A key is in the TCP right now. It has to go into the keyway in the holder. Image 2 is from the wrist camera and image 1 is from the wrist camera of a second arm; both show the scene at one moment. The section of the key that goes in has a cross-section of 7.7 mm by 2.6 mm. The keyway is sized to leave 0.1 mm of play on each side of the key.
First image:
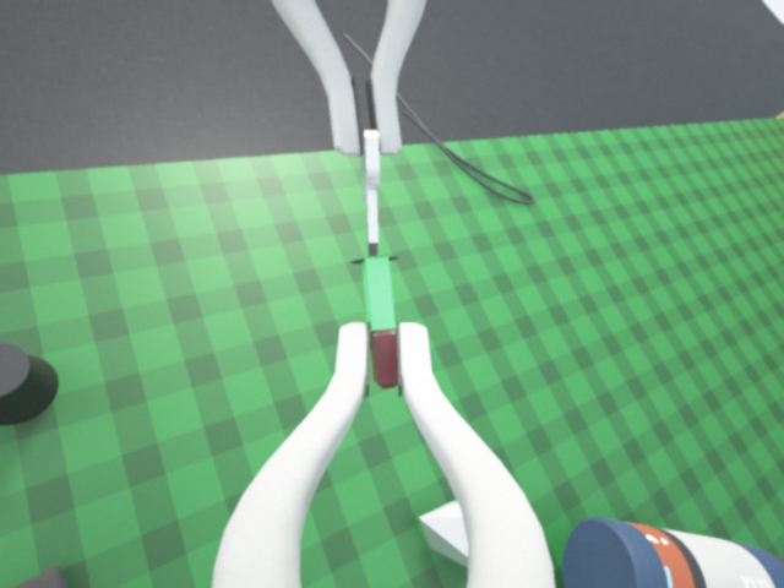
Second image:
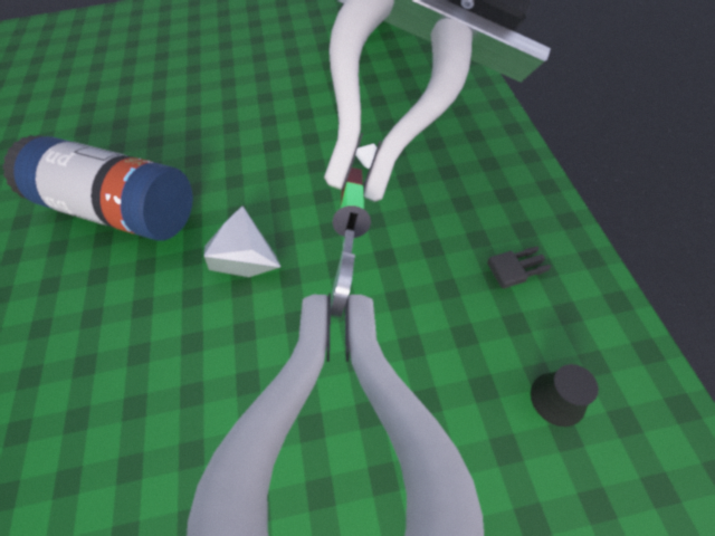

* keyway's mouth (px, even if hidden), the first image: [374, 260]
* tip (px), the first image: [372, 255]
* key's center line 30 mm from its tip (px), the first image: [369, 158]
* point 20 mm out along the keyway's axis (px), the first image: [367, 191]
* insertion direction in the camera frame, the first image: [0.10, 0.99, -0.04]
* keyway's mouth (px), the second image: [351, 222]
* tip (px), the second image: [349, 234]
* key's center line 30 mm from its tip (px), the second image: [340, 291]
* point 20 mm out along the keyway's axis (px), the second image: [351, 254]
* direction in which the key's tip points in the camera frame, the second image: [0.07, -0.65, 0.76]
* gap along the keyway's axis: 2 mm
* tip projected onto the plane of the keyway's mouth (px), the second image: [349, 231]
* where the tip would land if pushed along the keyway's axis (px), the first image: [373, 262]
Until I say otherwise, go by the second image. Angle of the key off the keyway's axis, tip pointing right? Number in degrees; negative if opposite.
5
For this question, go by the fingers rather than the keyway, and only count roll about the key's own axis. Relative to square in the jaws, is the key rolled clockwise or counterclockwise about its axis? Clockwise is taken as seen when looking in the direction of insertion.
clockwise
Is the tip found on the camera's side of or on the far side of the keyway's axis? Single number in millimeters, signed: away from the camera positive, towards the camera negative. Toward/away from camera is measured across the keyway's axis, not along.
4
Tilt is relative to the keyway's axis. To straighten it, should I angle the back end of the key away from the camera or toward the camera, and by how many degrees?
Toward the camera, 4 degrees
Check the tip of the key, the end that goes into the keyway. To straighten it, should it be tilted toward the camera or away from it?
Away from it
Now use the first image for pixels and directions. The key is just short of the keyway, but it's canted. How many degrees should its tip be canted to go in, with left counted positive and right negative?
-3°
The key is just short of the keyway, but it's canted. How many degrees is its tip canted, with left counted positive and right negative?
+3°
